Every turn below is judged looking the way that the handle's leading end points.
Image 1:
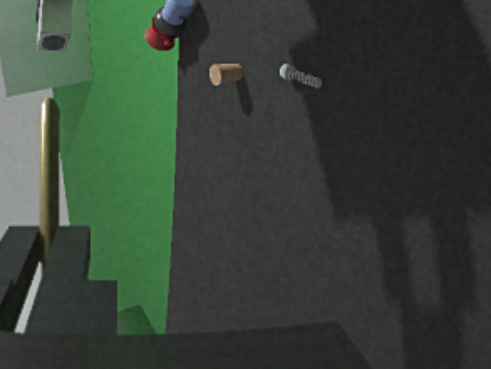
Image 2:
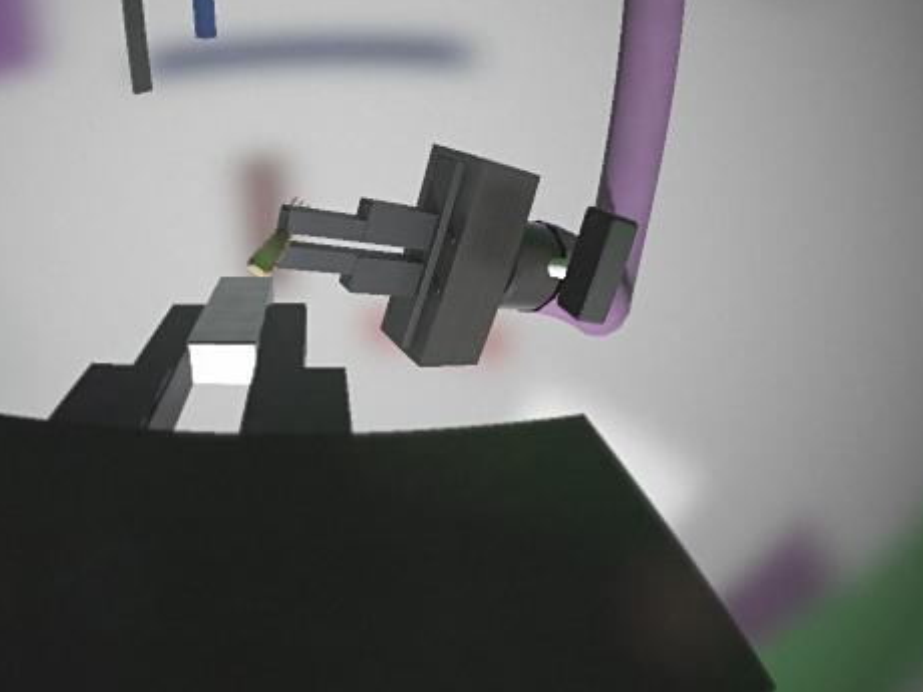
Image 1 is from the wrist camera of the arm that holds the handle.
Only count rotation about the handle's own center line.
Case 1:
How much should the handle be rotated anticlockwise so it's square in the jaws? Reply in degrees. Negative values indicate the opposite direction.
-19
